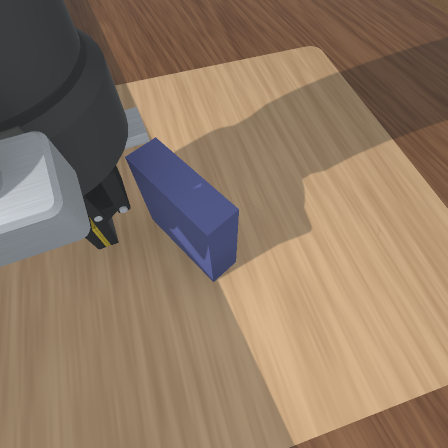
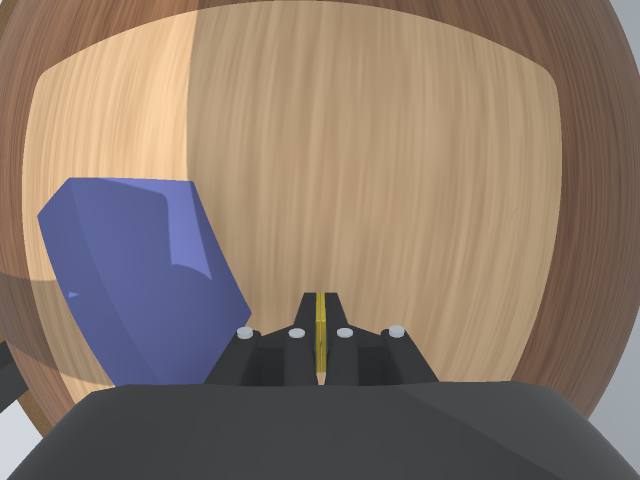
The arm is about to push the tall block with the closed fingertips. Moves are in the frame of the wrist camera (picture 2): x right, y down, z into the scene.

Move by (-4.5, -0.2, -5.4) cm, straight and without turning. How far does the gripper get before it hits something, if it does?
About 1.2 cm
